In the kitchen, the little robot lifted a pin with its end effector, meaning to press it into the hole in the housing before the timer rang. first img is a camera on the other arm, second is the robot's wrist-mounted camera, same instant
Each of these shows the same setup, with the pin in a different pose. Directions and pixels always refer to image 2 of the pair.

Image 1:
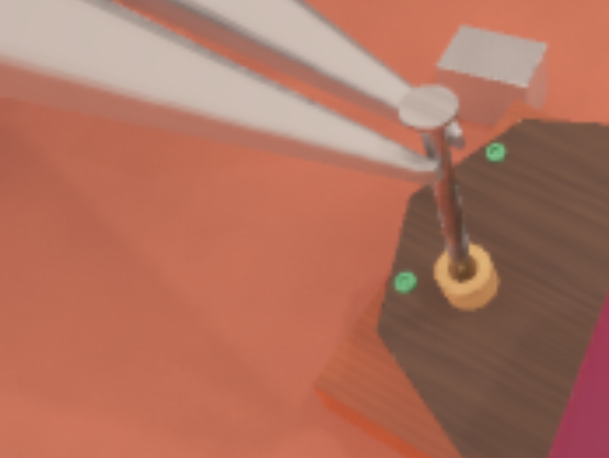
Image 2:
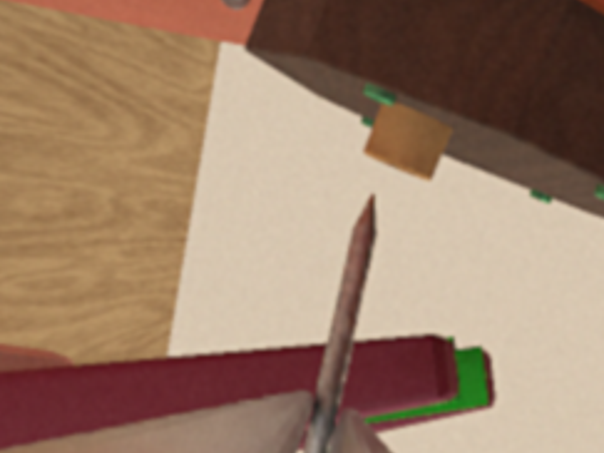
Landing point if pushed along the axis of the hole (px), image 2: (385, 163)
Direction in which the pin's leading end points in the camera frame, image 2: [0.22, -0.97, -0.09]

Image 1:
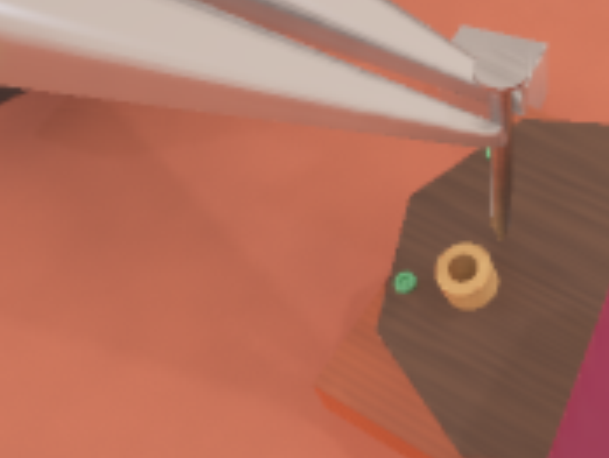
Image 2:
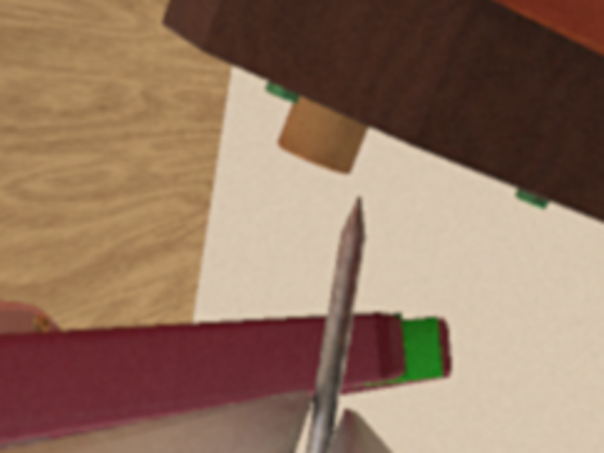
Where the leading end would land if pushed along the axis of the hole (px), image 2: (366, 179)
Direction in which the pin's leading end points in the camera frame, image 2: [0.18, -0.95, -0.25]

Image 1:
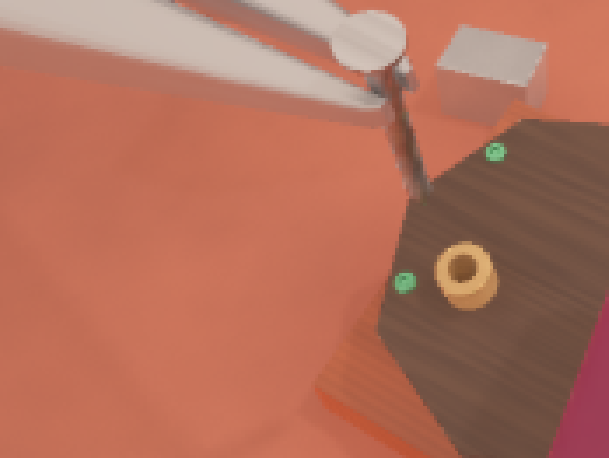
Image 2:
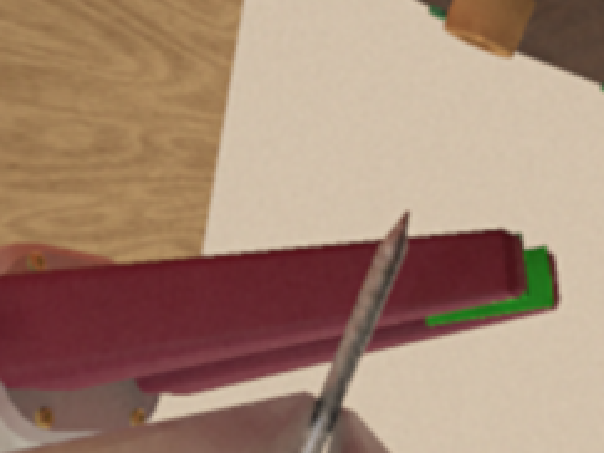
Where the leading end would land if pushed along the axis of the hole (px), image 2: (477, 42)
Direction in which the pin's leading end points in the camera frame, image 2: [0.38, -0.89, -0.24]

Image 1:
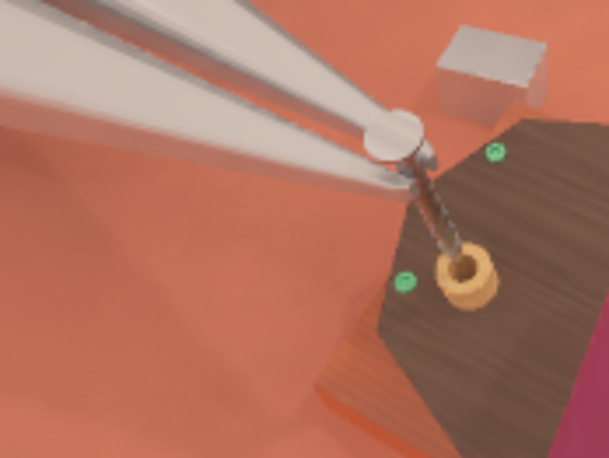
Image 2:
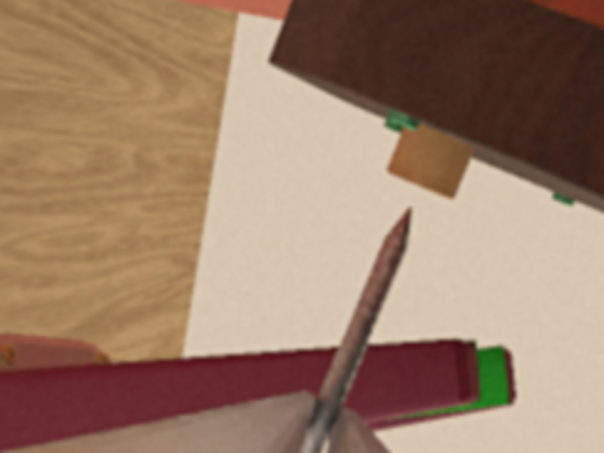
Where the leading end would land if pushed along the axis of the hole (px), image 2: (419, 186)
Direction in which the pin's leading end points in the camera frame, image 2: [0.39, -0.91, -0.12]

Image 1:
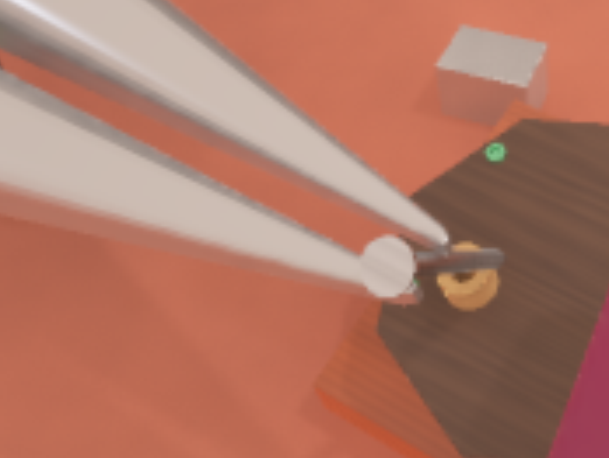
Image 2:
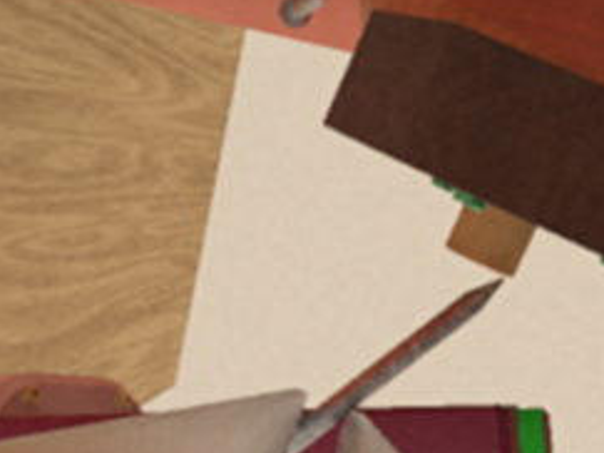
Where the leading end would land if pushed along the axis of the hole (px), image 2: (506, 272)
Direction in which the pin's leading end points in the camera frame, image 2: [0.79, -0.61, -0.06]
